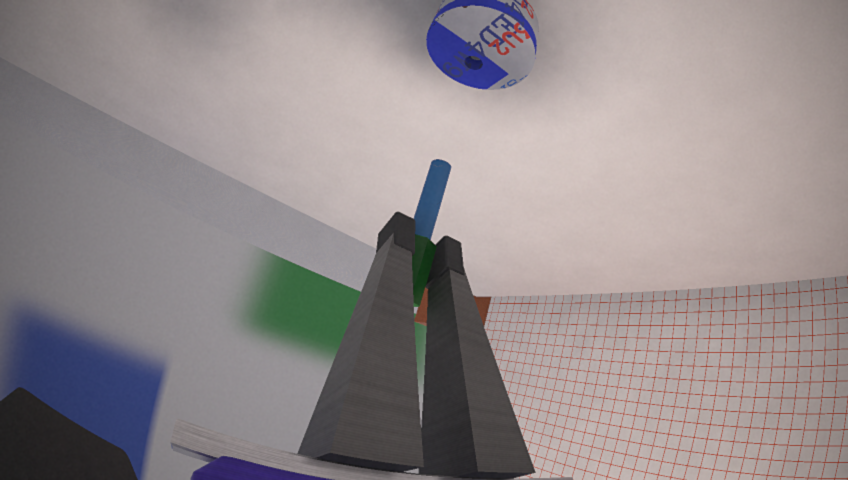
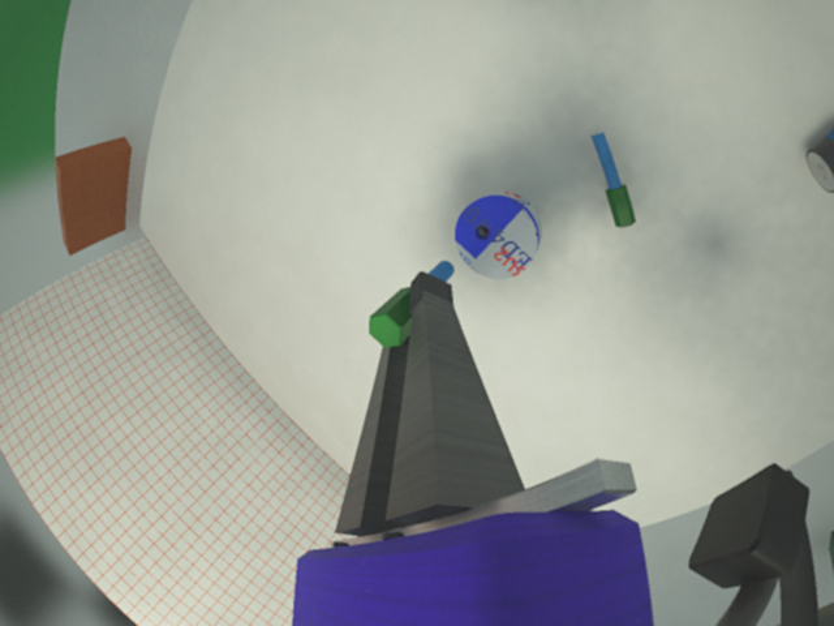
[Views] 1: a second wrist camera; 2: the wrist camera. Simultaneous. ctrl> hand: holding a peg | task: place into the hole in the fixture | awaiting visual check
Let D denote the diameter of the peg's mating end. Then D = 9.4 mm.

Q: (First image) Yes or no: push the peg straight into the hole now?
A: Yes. It's lined up and straight, so guide it straight in.
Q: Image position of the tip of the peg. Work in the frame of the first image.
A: [441, 165]
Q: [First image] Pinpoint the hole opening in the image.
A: [473, 63]
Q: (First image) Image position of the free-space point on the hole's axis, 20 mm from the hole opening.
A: [466, 86]
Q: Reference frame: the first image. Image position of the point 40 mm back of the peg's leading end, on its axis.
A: [416, 247]
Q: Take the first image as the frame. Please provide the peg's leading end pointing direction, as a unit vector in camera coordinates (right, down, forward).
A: [0.27, -0.91, 0.31]
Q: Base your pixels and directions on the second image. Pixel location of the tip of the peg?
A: [445, 269]
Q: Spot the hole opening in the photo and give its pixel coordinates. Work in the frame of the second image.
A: [482, 233]
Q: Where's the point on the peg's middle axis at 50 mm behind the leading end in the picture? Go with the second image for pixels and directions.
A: [400, 314]
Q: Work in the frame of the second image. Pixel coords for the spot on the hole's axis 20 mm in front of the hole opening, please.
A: [473, 241]
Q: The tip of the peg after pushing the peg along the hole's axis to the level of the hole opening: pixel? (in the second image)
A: [482, 232]
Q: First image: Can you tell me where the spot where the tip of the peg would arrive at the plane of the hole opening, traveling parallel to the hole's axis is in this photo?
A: [472, 62]
